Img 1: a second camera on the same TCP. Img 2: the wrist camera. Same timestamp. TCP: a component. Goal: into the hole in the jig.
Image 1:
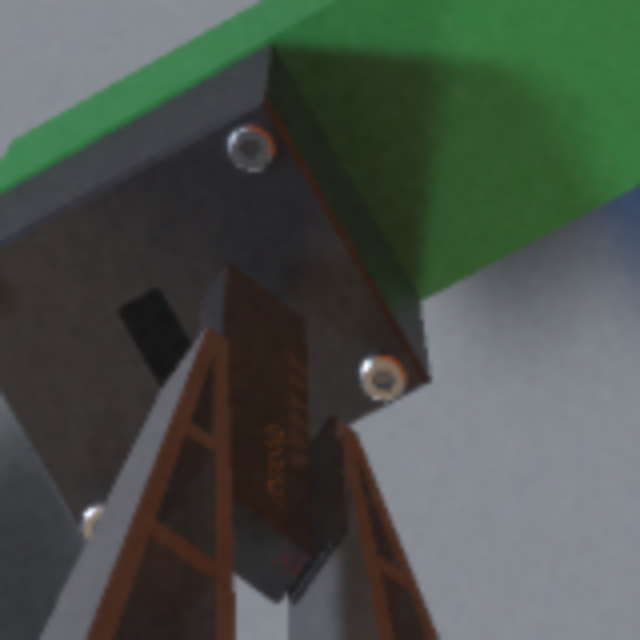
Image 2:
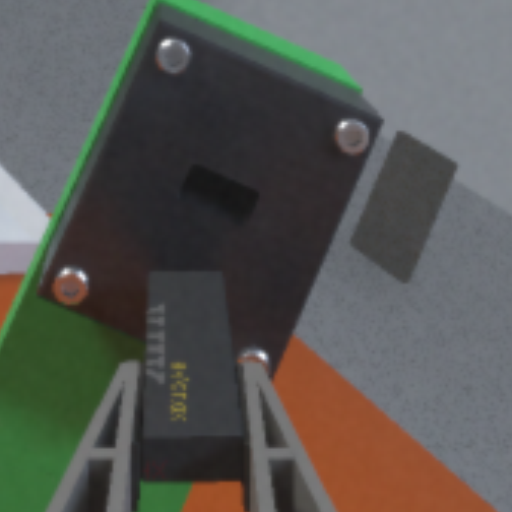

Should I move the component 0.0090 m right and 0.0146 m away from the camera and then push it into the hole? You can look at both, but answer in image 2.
No. That move goes the wrong way. Swing the component's rear end 2.6° towards the camera, pivoting on its tip. Roll it 24.4° clockwise, as seen from its rear end. Move the component 0.0090 m right and 0.0146 m towards the camera. Then slide it straight in.
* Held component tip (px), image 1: [254, 309]
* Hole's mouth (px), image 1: [161, 340]
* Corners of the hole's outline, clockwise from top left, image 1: [115, 309], [158, 285], [208, 372], [164, 395]
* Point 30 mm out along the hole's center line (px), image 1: [127, 481]
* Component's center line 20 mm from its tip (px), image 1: [250, 392]
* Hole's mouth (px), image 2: [219, 195]
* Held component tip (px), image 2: [185, 288]
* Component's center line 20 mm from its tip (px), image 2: [188, 349]
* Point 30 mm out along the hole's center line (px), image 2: [232, 261]
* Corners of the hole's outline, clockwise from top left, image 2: [192, 162], [261, 192], [245, 228], [176, 198]
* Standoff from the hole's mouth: 0.0056 m
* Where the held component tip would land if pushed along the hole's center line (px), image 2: [184, 275]
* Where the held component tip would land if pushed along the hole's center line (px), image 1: [257, 288]
